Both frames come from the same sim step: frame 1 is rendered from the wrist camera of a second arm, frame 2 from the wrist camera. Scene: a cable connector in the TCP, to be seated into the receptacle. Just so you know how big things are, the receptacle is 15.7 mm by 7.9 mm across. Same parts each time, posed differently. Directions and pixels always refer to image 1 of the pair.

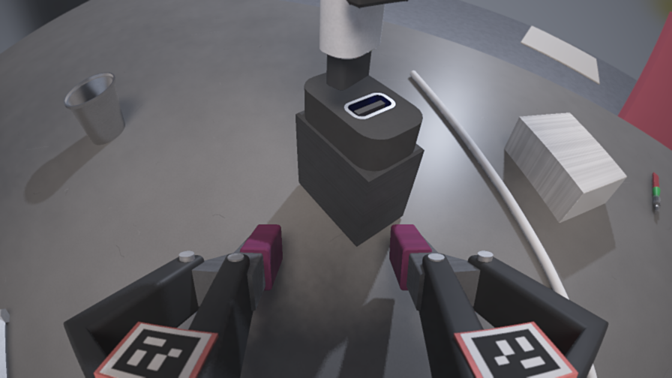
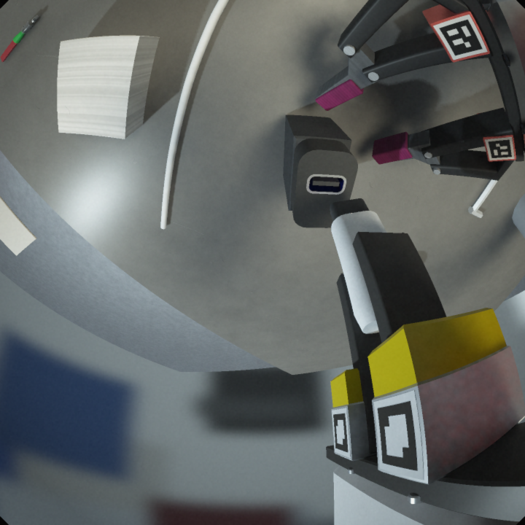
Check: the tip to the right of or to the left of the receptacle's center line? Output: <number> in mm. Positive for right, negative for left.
-8.0
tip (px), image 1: (348, 78)
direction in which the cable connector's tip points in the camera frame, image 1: [-0.04, 0.65, 0.76]

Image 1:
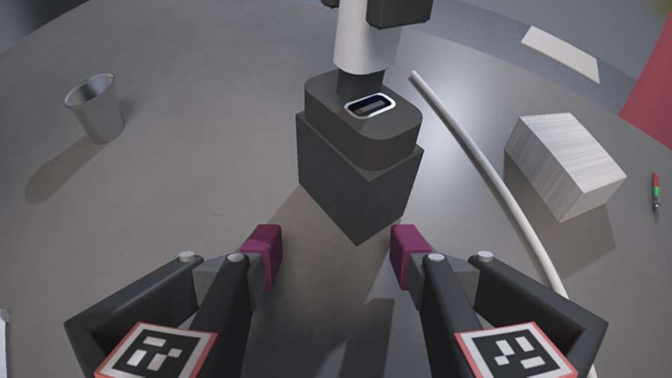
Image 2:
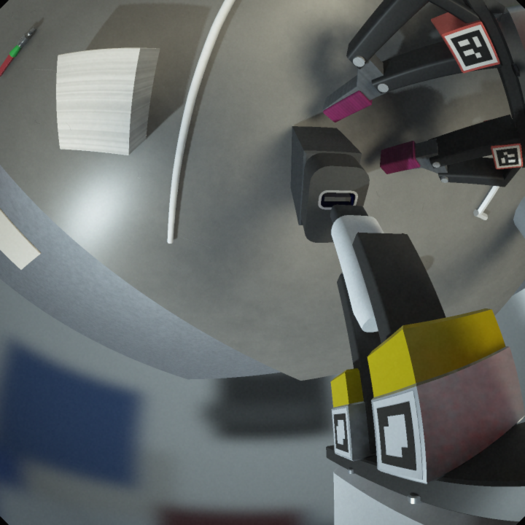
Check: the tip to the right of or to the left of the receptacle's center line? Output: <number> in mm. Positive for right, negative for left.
-4.4
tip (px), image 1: (358, 92)
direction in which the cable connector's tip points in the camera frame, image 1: [-0.10, 0.63, 0.77]

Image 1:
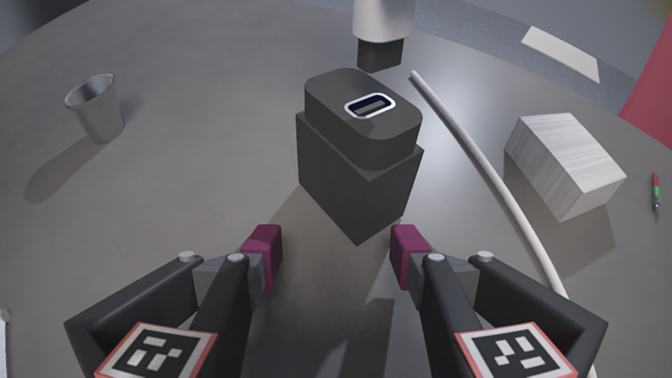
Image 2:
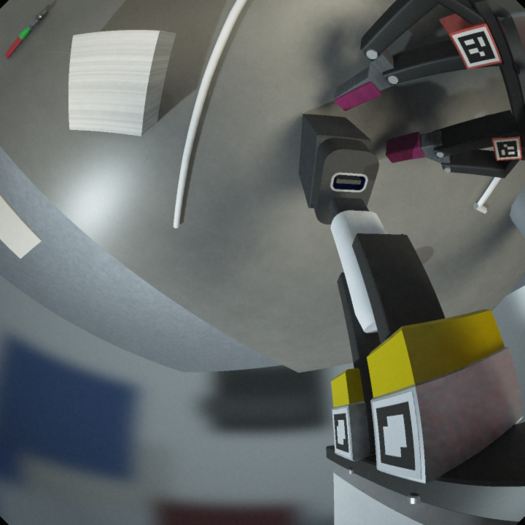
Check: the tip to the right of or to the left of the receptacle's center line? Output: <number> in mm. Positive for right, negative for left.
+1.1
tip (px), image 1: (379, 64)
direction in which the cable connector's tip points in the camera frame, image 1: [-0.02, 0.66, 0.75]

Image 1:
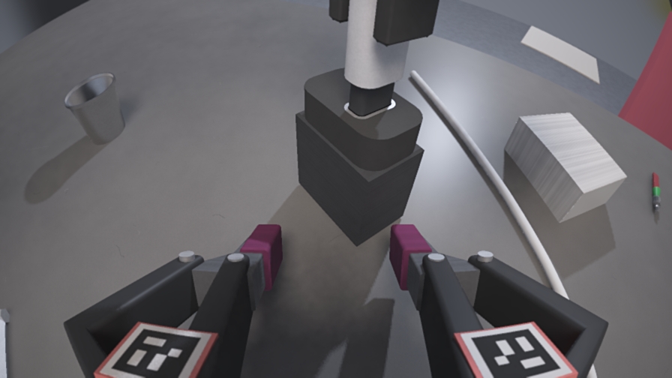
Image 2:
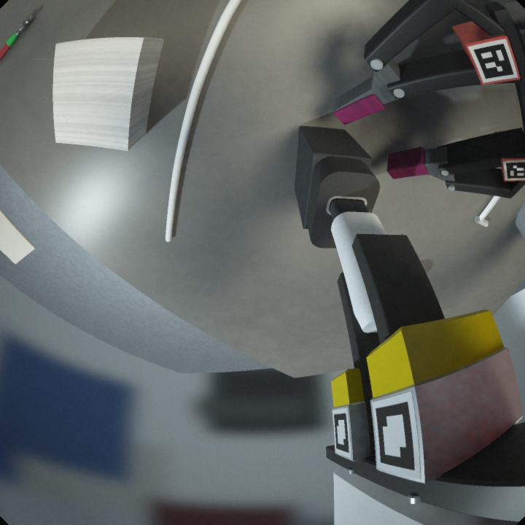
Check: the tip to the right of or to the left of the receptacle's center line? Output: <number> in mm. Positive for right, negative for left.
0.0
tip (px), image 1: (370, 104)
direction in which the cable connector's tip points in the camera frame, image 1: [-0.05, 0.65, 0.76]

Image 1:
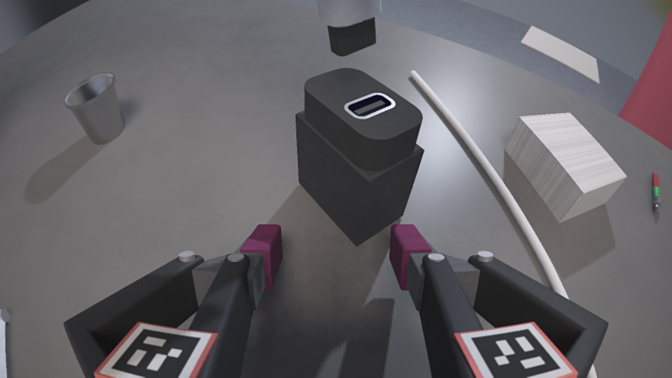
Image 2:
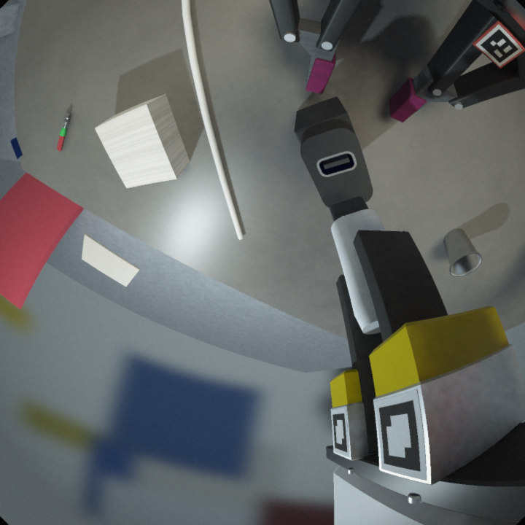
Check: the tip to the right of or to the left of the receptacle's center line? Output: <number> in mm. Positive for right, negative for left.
-7.5
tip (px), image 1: (353, 46)
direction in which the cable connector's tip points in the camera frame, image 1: [0.12, 0.60, 0.79]

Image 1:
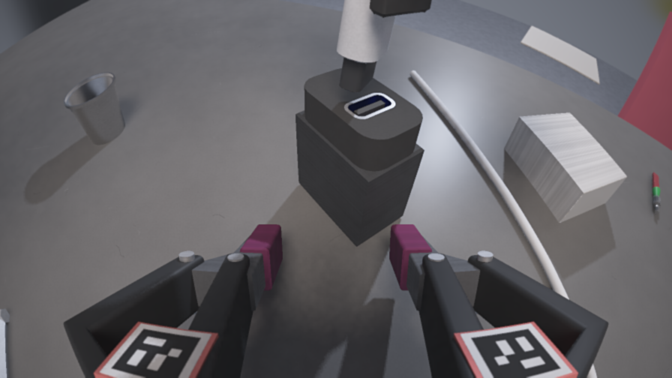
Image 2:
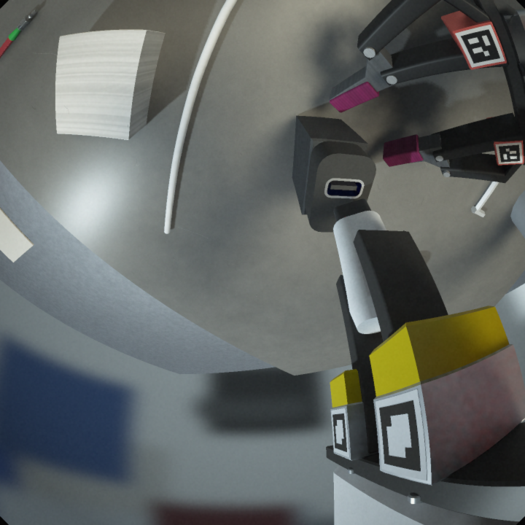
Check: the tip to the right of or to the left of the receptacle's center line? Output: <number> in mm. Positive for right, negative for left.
-5.4
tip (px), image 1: (356, 81)
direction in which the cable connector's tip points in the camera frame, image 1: [-0.14, 0.67, 0.73]
